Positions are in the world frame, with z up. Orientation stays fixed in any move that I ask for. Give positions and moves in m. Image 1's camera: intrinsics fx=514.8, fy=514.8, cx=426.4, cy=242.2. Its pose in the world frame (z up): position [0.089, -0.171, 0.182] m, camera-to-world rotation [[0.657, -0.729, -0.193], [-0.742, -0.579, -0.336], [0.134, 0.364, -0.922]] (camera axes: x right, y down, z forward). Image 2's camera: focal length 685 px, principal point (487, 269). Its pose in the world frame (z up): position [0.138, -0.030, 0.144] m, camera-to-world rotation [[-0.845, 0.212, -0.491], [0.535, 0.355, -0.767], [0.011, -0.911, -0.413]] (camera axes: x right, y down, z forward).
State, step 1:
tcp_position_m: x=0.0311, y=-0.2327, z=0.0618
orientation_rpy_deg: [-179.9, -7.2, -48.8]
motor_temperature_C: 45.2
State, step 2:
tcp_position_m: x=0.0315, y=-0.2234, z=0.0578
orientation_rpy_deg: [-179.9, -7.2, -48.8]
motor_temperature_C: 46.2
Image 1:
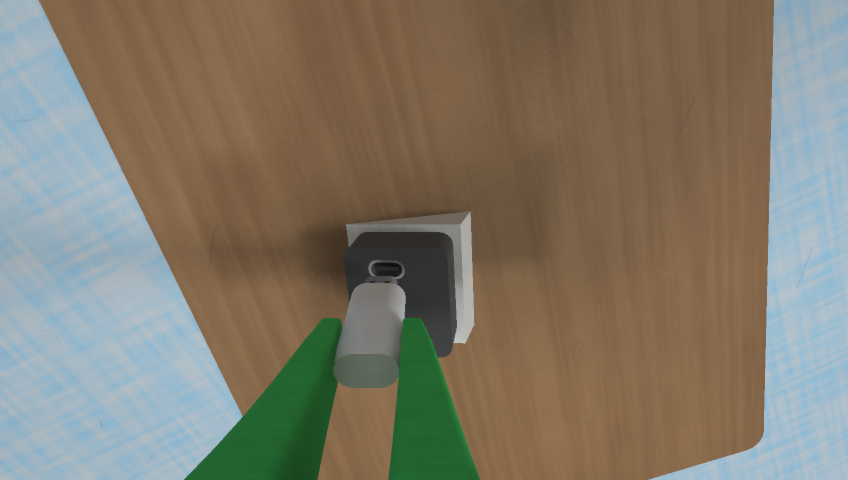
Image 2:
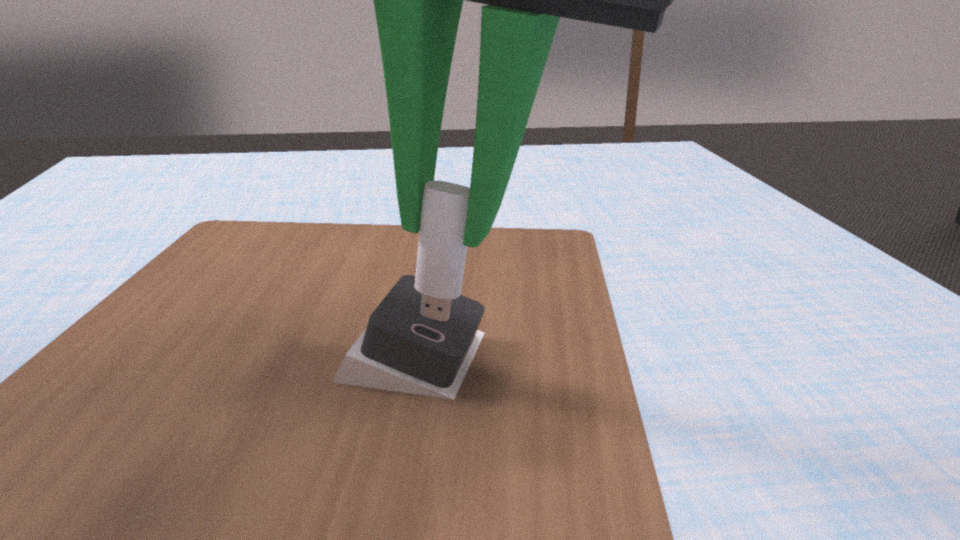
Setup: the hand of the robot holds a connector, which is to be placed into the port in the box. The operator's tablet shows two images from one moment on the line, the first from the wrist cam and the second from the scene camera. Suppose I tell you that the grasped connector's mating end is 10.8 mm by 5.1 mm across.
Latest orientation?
[-179.9, -7.2, -48.8]
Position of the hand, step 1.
x=0.0311, y=-0.2327, z=0.0618
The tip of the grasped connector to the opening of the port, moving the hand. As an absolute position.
x=0.0342, y=-0.2240, z=0.0513
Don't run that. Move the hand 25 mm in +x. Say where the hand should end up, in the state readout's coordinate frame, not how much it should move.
x=0.0565, y=-0.2234, z=0.0578
